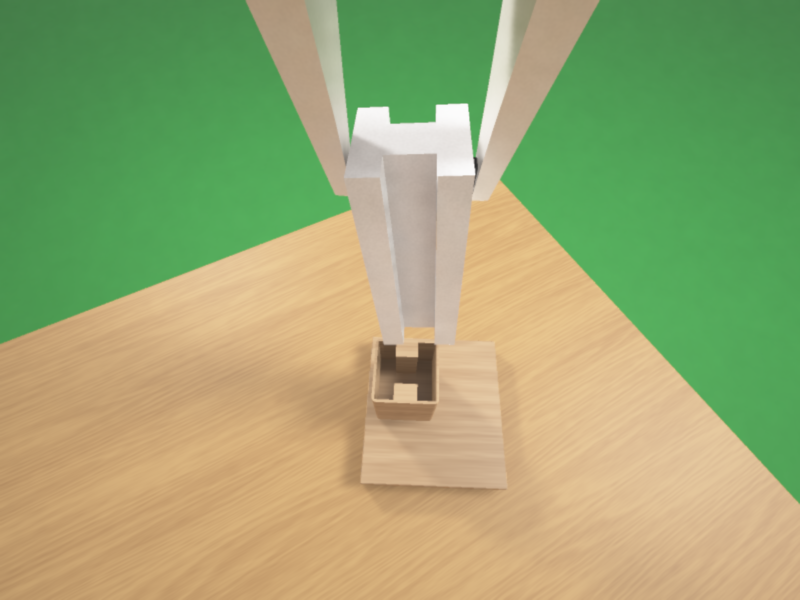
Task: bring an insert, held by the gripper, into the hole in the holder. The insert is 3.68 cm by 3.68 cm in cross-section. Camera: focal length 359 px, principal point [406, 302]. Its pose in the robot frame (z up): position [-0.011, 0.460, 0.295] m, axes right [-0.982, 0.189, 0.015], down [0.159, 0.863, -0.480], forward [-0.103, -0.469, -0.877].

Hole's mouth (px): [406, 370]
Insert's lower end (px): [419, 314]
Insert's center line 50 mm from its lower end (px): [416, 254]
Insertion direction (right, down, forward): [-0.01, 0.48, 0.88]
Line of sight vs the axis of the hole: 18°
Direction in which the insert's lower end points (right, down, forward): [0.06, 0.55, 0.83]
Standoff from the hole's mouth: 46 mm
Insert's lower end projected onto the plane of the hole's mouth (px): [416, 345]
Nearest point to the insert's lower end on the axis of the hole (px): [407, 342]
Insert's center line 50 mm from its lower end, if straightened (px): [425, 261]
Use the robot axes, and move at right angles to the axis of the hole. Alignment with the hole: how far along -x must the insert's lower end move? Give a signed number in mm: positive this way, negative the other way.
-10
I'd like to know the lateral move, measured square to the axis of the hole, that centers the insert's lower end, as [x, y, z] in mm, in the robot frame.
[9.6, 15.0, 0.0]
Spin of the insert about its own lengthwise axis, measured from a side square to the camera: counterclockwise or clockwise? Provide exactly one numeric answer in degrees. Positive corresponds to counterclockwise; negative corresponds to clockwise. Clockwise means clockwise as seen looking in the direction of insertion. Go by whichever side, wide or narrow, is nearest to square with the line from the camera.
-3
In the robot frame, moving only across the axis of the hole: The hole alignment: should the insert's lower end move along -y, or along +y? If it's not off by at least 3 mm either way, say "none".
+y
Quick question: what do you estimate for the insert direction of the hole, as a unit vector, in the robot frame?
[0.00, 0.00, -1.00]
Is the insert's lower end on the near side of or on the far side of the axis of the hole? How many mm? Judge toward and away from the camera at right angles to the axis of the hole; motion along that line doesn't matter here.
Far side, 17 mm
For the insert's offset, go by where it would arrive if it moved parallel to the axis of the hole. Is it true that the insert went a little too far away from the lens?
Yes
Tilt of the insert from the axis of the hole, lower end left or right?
Right
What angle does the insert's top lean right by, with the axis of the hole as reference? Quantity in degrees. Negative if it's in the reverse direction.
-5
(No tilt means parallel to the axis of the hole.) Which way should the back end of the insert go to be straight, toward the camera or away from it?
Toward the camera, by 4°.
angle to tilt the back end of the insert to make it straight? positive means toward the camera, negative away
+4°
